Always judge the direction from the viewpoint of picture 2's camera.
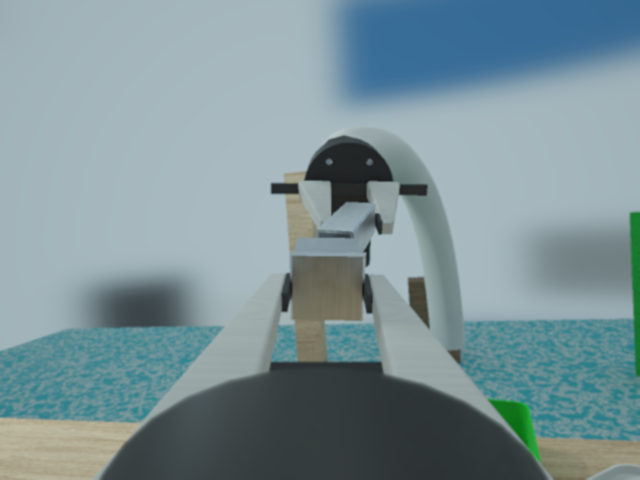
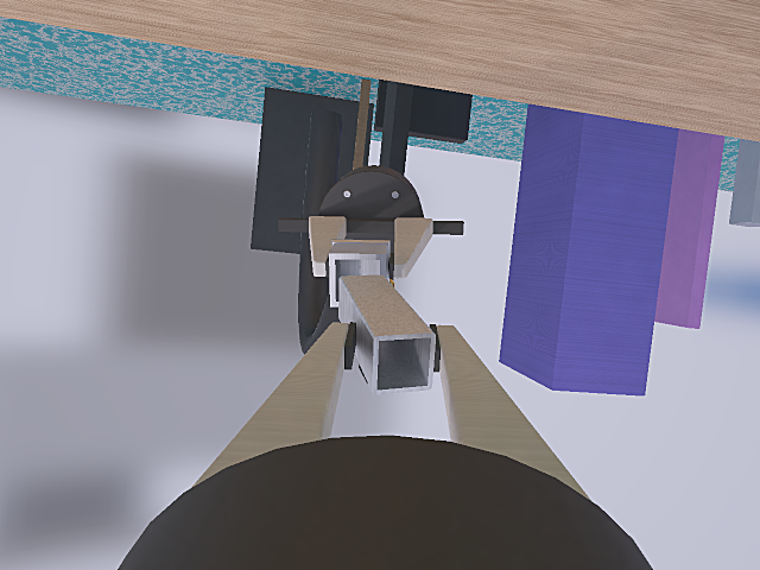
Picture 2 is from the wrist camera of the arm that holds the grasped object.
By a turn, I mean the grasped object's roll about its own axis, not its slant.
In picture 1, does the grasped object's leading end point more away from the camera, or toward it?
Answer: toward
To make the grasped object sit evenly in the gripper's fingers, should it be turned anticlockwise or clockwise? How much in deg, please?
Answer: 1 degree anticlockwise
